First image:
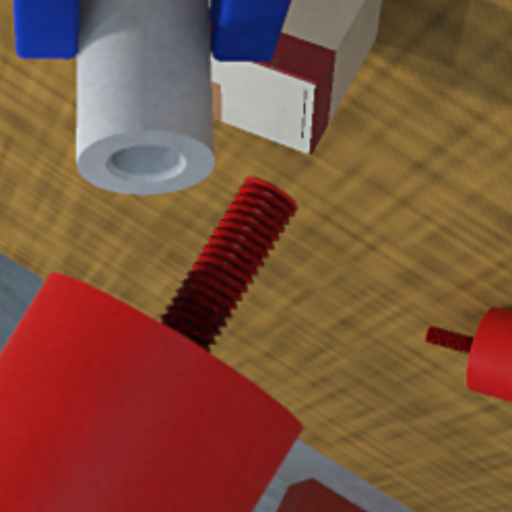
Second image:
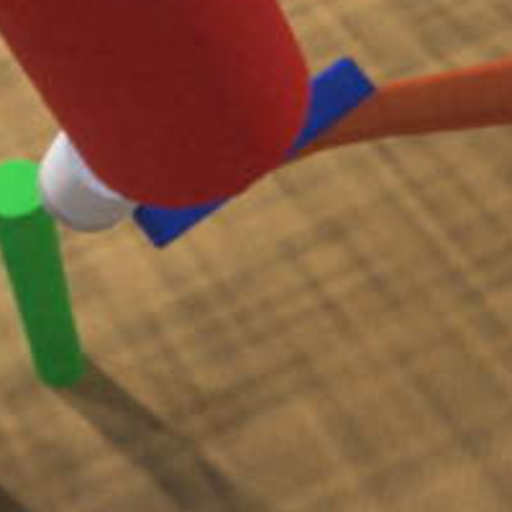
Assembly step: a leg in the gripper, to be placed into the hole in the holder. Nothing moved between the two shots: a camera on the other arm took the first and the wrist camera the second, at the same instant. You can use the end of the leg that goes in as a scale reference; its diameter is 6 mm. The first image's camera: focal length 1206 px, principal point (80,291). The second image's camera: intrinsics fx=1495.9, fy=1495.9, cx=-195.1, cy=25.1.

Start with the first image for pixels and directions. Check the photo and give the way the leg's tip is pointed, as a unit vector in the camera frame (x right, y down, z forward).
[0.53, -0.84, 0.11]

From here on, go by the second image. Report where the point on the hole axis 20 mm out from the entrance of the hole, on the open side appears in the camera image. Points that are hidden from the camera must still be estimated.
(154,103)

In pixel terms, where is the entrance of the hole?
(119,144)

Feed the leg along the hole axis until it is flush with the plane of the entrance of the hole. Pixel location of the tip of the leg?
(217,188)

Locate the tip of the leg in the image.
(230,177)

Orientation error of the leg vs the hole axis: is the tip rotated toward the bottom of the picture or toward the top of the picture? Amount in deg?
down, 18°

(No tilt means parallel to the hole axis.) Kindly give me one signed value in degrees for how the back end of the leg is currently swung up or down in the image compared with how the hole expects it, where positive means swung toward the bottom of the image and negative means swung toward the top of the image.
-18°

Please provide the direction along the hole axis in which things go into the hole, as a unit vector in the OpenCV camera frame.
[0.00, 0.32, 0.95]

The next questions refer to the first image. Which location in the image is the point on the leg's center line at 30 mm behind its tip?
(105,463)

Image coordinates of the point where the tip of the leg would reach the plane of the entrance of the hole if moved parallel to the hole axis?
(268,134)

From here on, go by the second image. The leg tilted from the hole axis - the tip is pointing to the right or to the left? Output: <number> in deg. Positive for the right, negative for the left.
28

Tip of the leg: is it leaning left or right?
Right.

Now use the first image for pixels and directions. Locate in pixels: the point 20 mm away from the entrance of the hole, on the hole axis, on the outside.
(148,351)

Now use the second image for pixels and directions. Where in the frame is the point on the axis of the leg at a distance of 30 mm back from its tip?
(155,44)

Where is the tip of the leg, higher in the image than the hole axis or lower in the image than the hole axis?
lower

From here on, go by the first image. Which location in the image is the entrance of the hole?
(145,164)

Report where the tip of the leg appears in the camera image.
(272,192)

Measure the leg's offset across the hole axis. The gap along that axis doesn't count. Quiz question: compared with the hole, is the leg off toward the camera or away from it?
Toward it

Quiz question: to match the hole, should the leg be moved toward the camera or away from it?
Away from it
